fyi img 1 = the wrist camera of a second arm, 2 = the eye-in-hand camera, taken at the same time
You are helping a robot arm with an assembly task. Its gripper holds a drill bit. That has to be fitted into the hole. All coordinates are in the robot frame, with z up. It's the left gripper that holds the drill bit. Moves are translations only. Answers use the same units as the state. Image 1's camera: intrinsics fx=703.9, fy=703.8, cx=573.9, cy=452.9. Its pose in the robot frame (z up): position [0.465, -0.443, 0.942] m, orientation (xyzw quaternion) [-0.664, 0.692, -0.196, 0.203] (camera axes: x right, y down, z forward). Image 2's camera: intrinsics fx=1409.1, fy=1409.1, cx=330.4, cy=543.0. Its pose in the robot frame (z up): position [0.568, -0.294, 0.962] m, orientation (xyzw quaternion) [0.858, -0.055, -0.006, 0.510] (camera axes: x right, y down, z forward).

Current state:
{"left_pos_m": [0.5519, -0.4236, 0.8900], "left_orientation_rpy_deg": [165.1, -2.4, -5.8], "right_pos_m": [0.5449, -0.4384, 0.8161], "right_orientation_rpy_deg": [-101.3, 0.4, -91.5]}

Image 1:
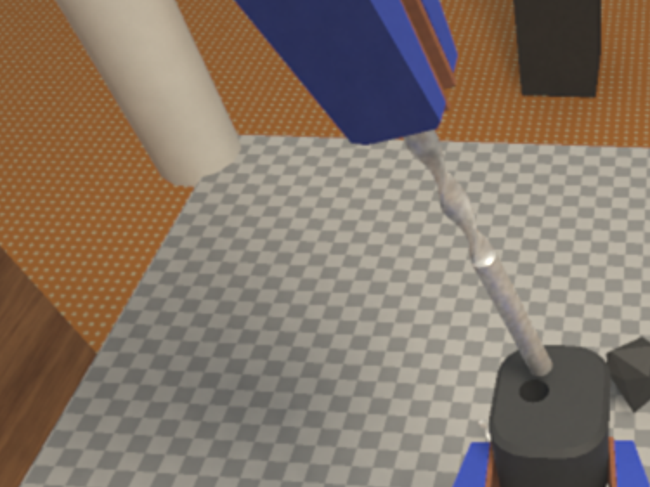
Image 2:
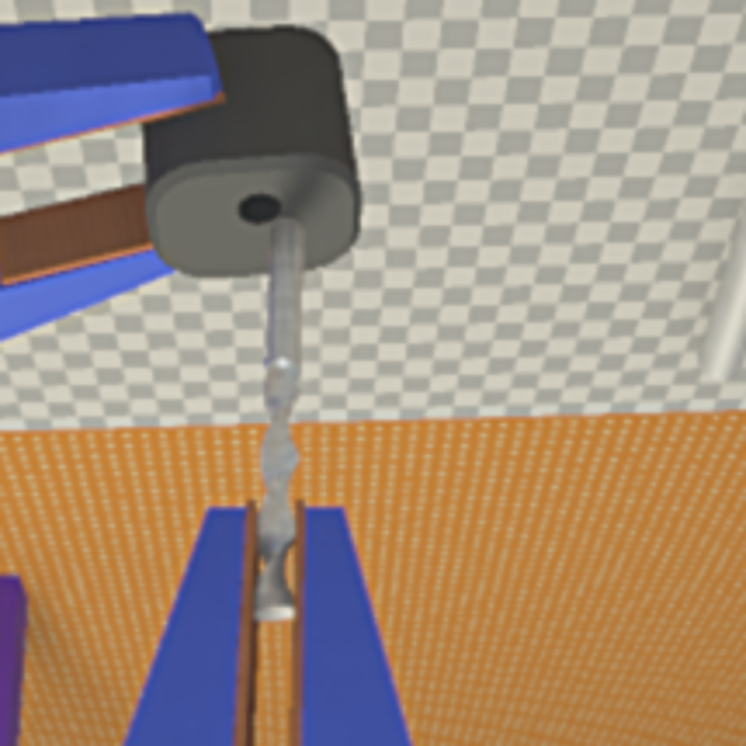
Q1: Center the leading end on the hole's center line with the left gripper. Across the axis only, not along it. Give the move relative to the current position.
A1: [-0.0032, 0.0018, 0.0002]
